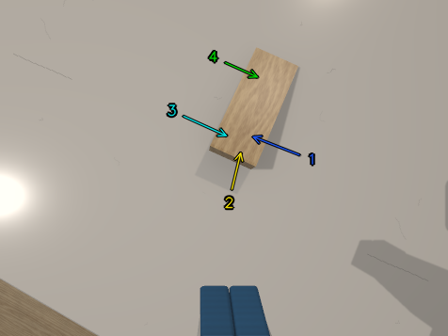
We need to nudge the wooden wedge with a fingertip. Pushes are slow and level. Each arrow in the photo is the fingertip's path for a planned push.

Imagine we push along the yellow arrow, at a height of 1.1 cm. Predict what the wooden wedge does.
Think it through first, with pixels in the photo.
The push goes from [231, 189] to [240, 153].
In the photo, it goes mostly up.
The center of mass is at [248, 119].
The push's line passes through the center of mass.
Pushing up, through the center of mass, slides it with almost no turn.
Answer: It slides along with almost no turn.
